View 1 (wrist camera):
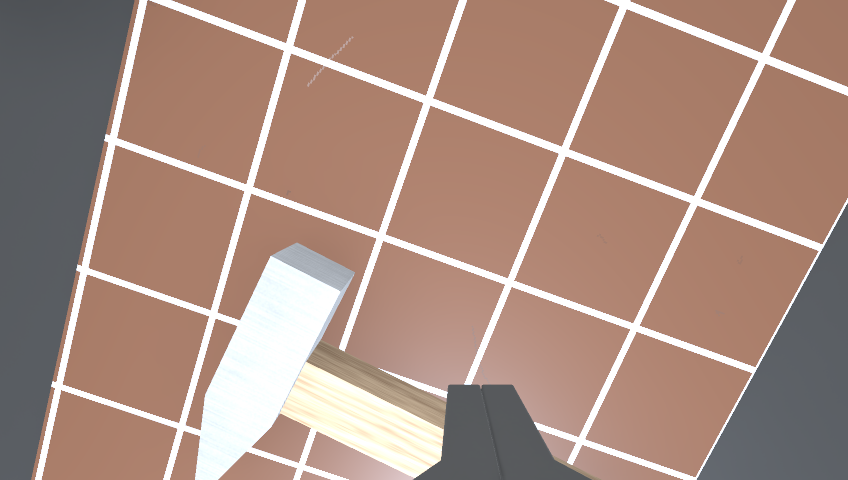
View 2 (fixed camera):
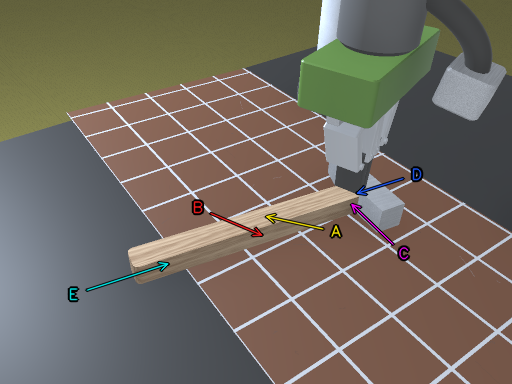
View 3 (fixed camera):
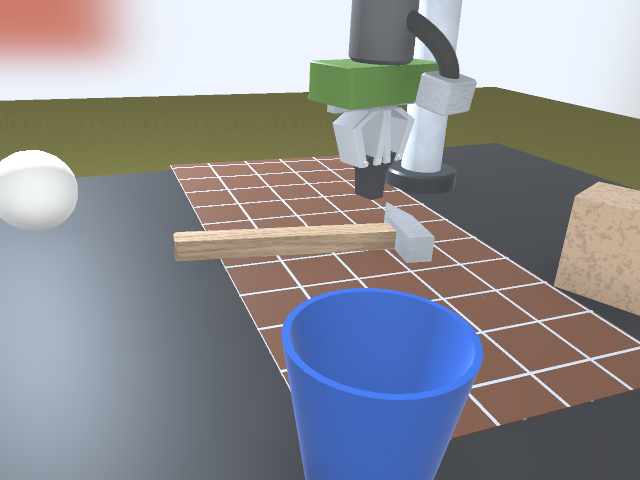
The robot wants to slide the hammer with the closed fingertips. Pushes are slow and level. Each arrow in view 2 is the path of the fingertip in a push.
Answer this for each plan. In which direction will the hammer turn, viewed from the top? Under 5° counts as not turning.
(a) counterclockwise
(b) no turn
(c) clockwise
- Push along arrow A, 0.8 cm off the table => c
